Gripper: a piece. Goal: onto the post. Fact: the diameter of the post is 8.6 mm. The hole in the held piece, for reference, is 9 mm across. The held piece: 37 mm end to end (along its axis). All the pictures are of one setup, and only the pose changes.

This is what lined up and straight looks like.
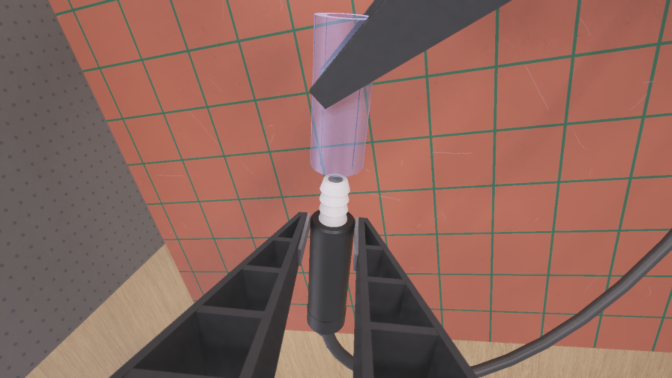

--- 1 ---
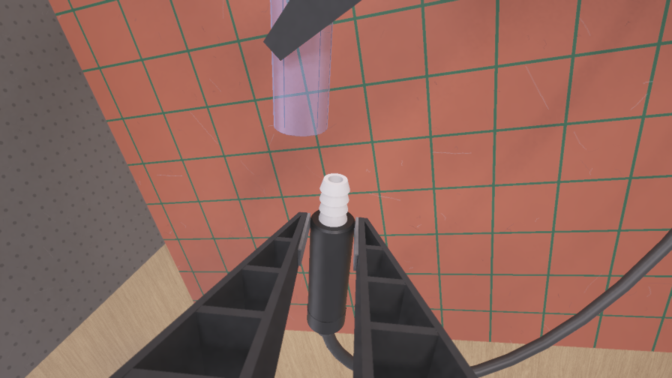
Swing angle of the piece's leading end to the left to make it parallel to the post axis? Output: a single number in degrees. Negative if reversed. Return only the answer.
0
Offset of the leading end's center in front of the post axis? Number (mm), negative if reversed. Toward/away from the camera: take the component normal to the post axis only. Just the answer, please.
-4.5
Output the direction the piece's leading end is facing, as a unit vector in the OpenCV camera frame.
[-0.06, 0.86, 0.51]
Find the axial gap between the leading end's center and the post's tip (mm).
13.2

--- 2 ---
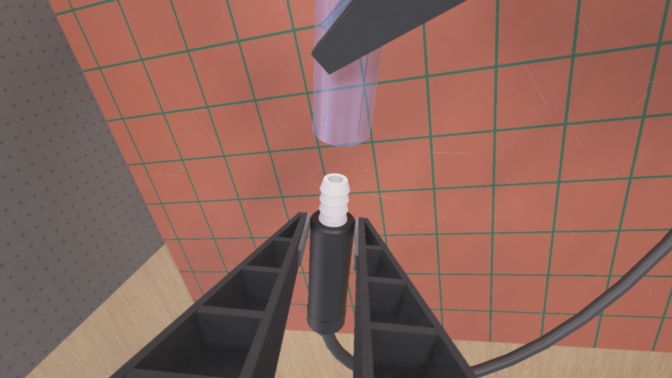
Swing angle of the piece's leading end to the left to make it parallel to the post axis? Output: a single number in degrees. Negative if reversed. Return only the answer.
-1
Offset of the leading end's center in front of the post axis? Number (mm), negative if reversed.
+2.2
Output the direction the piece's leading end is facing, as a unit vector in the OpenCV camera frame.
[-0.06, 0.76, 0.65]
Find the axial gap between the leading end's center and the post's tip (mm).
15.1

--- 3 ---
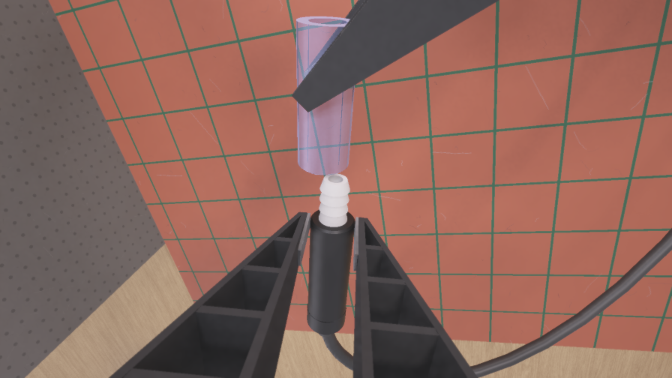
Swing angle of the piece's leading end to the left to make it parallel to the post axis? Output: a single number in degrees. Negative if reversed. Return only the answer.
+1
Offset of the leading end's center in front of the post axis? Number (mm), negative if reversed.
-3.9
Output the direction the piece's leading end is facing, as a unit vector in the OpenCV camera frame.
[-0.05, 0.83, 0.55]
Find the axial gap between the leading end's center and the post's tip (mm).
3.0

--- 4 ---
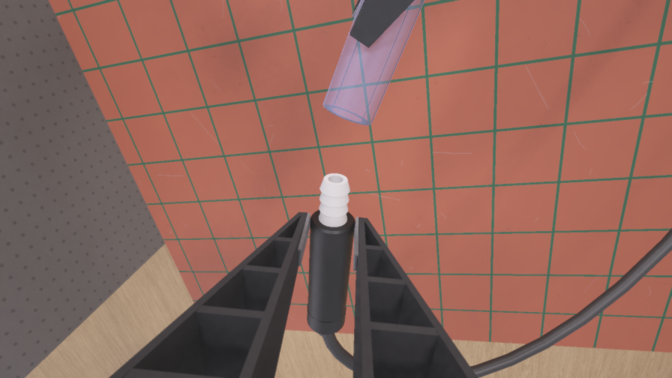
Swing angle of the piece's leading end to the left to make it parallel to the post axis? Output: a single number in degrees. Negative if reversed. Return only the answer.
-17
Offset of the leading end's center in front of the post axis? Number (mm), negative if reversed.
-7.4
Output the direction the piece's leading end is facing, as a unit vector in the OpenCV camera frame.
[-0.36, 0.85, 0.38]
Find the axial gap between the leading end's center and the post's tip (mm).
16.3

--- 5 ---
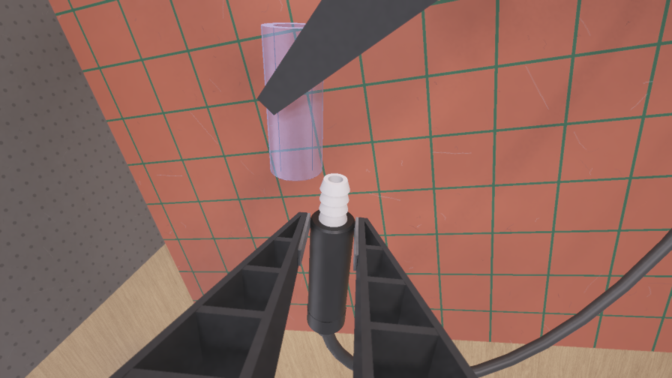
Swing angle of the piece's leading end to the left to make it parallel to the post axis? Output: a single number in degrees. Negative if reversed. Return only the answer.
+2
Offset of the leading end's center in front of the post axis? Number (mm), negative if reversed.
-1.9
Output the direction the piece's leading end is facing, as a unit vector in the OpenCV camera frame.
[-0.03, 0.87, 0.49]
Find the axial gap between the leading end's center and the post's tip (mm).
1.6

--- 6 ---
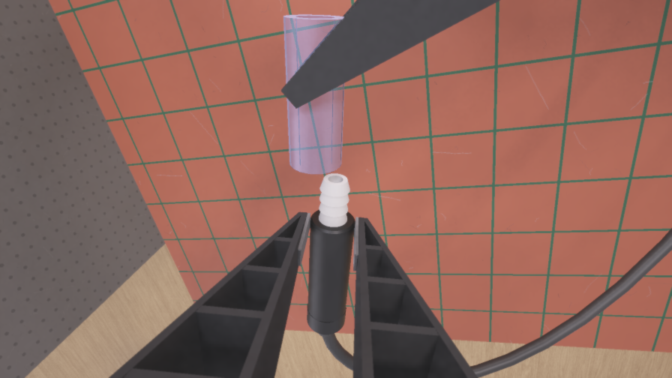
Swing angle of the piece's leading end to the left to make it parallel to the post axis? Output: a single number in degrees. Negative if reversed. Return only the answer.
+2
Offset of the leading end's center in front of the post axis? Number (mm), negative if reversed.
-2.1
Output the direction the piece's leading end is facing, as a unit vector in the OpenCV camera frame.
[-0.03, 0.87, 0.49]
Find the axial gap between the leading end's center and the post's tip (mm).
3.6

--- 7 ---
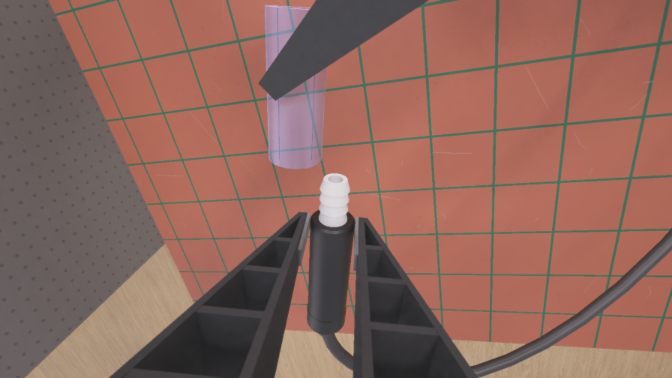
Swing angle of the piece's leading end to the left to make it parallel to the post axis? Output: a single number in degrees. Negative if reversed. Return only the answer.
0
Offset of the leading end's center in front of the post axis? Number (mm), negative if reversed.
-1.4
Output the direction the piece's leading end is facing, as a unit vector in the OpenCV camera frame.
[-0.07, 0.88, 0.48]
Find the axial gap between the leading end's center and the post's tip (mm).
5.2
